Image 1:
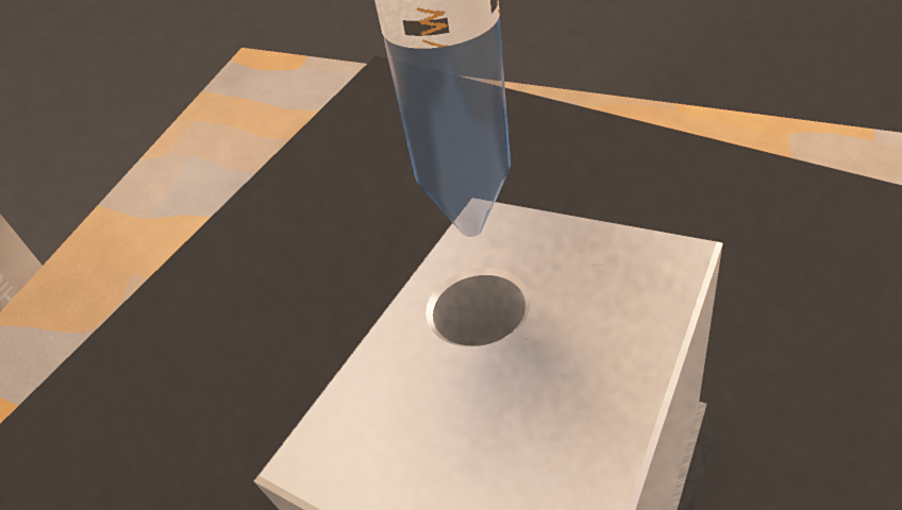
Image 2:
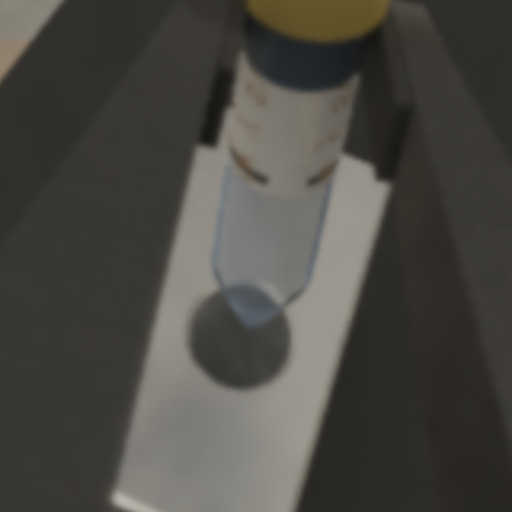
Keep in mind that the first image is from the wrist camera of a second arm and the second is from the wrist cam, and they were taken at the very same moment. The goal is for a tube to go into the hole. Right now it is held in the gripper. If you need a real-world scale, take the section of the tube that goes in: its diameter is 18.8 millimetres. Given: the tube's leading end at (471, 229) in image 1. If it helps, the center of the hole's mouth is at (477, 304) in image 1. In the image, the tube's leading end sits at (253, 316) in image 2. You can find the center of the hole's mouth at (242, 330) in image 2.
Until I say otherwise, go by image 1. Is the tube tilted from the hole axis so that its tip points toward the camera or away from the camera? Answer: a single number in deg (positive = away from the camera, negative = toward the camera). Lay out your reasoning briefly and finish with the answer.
Tip at (471, 229)
30 mm back along its center line: (453, 107)
If it were straight, that would be at (442, 104)
The difference has a component of 4.8 px toward the camera
At about 2.62 px/mm, that's 4.8 / 2.62 = 1.8 mm
Its rear end leans asin(1.8 / 30) = 3° that way, so its tip points away from the camera
So: +3

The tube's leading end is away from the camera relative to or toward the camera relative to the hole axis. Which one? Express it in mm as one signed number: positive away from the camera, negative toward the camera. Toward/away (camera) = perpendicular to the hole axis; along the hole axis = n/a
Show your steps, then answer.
Image 1: tip at (471, 229), hole at (477, 304)
Image 2: tip at (253, 316), hole at (242, 330)
Let g be the gap along the axis, d the offset away from image 1's camera, and s the offset to the right in image 1
s ≈ 2.6 mm
In image 1 it looks 16.0 mm out along the axis: 0.69 g + 0.73 d - 0.01 s = 16.0
In image 2 it looks 2.8 mm out along the axis: 0.51 g - 0.73 d - 0.46 s = 2.8
Solving: g = 16.7 mm, d = 6.2 mm
So: +6.2

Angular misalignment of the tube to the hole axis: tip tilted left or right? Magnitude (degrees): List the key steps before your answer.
Tip at (471, 229)
30 mm back along its center line: (453, 107)
If it were straight, that would be at (442, 104)
The difference has a component of 9.5 px right
At about 5.57 px/mm, that's 9.5 / 5.57 = 1.7 mm
Its rear end leans asin(1.7 / 30) = 3° that way, so its tip points left
So: Left, 3°
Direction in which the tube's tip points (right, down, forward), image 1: [0.13, 0.70, 0.70]
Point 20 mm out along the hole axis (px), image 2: (260, 274)
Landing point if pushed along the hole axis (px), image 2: (237, 363)
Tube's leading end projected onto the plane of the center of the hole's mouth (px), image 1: (484, 283)

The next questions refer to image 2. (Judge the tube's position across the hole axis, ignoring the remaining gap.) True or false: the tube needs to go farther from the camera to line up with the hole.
True

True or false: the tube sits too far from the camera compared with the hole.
False
